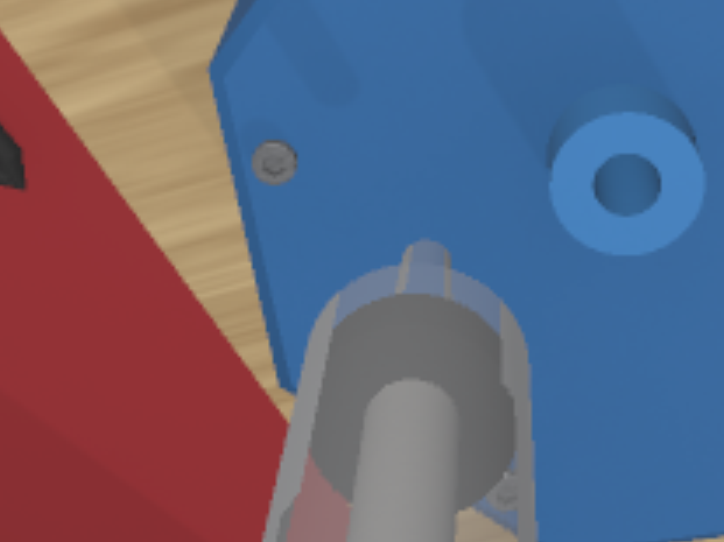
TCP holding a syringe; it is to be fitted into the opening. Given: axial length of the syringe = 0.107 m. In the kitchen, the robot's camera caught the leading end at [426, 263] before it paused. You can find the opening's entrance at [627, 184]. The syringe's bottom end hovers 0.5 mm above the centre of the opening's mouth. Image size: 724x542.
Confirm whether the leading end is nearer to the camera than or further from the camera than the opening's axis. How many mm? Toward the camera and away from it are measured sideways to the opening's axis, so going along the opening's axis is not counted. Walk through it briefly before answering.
Leading end at [426, 263], opening at [627, 184]
Gap along the axis ≈ 0.5 mm
Pushed straight in, it lands at [426, 260]
Its miss has a component of 68.7 px further from the camera
Scale that way ≈ 9.71 px/mm
Offset = 68.7 / 9.71 = 7.1 mm
=> Further, 7.1 mm
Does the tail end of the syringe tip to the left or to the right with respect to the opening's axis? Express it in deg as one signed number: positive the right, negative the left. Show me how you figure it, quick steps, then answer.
Leading end at [426, 263]
30 mm back along its center line: [413, 402]
If it were straight, that would be at [414, 425]
The difference has a component of 1.0 px to the right
At about 12.48 px/mm, that's 1.0 / 12.48 = 0.1 mm
Its tail end leans asin(0.1 / 30) = 0° that way
=> 0
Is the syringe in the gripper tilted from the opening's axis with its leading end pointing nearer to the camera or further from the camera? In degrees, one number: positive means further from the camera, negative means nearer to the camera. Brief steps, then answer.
Leading end at [426, 263]
30 mm back along its center line: [413, 402]
If it were straight, that would be at [414, 425]
The difference has a component of 21.9 px nearer to the camera
At about 11.16 px/mm, that's 21.9 / 11.16 = 2.0 mm
Its tail end leans asin(2.0 / 30) = 4° that way, so its leading end points further from the camera
=> +4
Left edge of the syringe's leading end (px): [401, 264]
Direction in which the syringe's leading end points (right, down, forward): [0.02, -0.22, 0.97]
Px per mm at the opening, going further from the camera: 9.8
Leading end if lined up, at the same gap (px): [627, 186]
